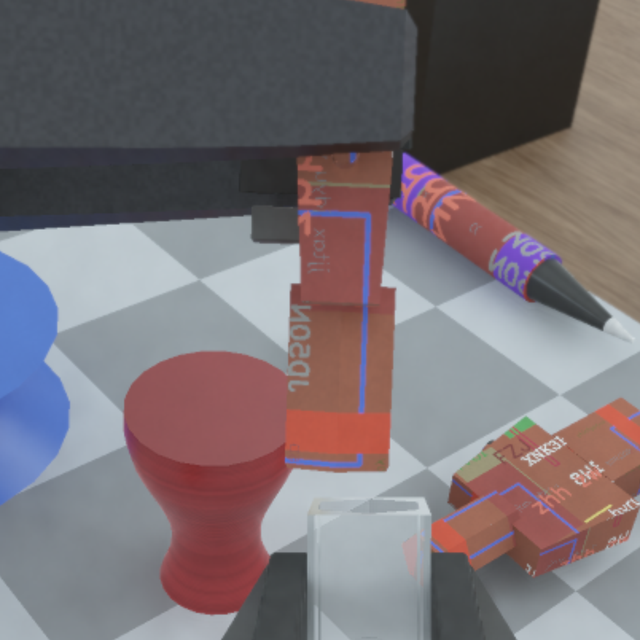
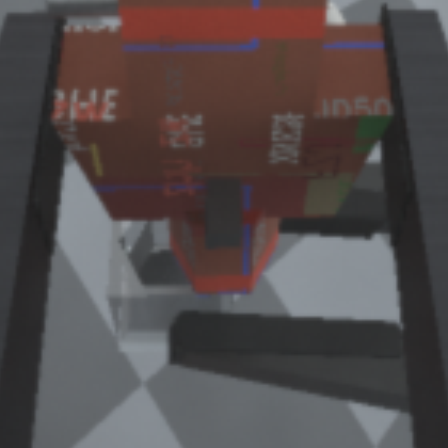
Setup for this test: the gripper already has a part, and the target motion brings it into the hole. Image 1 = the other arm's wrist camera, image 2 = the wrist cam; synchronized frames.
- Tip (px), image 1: (337, 467)
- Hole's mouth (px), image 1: (369, 505)
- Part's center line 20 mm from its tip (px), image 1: (342, 332)
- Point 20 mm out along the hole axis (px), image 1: (369, 378)
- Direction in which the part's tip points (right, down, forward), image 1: [-0.04, 0.99, 0.10]
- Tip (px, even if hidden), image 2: (223, 250)
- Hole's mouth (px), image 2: (172, 239)
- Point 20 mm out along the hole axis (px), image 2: (167, 191)
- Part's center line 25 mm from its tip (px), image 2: (223, 180)
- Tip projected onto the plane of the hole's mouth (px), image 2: (223, 266)
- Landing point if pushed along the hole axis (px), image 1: (337, 513)

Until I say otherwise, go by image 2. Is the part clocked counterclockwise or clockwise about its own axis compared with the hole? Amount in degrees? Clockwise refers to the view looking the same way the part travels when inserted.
0 degrees

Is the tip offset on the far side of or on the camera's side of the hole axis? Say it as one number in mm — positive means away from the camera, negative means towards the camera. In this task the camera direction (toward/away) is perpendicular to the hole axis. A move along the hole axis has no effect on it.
-5

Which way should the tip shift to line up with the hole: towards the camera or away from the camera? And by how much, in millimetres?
5 mm away

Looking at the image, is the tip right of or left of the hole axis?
Right

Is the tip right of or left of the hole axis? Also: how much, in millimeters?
9 mm right

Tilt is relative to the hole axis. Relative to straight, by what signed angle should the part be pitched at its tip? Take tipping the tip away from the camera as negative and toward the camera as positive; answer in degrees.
-2°

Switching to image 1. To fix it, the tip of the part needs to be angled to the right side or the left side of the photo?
It needs to be angled to the right side.

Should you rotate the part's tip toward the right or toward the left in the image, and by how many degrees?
Toward the right, 2°
